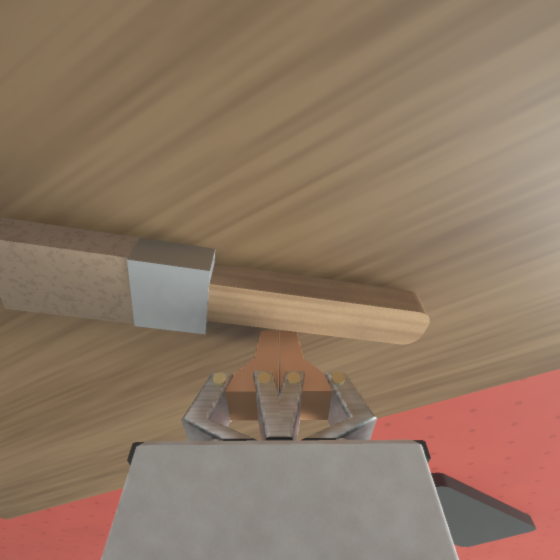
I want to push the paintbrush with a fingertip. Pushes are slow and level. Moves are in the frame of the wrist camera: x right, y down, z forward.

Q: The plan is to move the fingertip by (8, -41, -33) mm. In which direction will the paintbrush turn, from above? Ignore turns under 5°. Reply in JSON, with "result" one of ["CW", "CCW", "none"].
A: {"result": "CCW"}
